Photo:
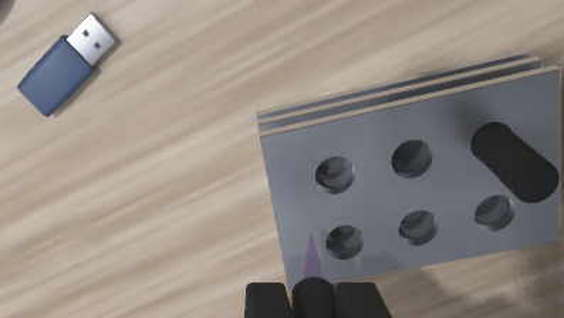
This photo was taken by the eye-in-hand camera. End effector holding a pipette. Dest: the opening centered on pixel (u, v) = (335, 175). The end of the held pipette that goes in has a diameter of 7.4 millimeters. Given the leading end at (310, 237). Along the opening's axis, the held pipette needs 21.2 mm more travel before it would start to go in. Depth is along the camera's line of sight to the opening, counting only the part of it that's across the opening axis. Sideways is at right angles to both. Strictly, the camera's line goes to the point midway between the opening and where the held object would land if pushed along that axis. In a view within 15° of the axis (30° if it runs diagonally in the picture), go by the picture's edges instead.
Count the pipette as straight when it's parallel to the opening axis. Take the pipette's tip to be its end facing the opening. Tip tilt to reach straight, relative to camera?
9° away from the camera.
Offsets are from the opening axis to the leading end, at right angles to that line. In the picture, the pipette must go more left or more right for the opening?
More right
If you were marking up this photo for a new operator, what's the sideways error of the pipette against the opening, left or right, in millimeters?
Left, 12.6 mm
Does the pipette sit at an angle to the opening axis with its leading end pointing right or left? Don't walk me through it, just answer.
right
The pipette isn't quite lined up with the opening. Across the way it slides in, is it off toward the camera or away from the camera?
away
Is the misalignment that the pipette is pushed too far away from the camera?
Yes
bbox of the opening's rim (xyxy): [315, 156, 355, 194]
